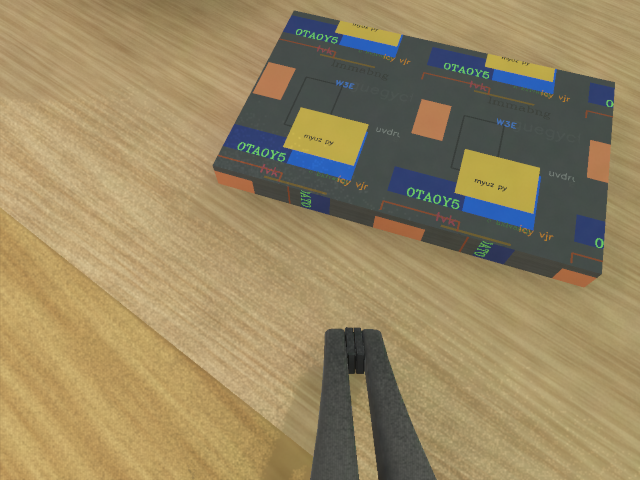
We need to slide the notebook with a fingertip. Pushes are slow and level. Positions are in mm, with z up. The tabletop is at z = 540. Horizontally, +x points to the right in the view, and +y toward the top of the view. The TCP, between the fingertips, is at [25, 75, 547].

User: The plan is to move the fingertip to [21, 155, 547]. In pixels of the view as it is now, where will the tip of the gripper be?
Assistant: [335, 142]

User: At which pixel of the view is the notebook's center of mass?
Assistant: [421, 131]

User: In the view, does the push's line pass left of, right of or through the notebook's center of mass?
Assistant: Left of it

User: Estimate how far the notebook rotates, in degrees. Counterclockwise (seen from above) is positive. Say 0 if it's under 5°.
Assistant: -19

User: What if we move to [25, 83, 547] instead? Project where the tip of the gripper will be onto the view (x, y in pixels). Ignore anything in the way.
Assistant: [352, 313]
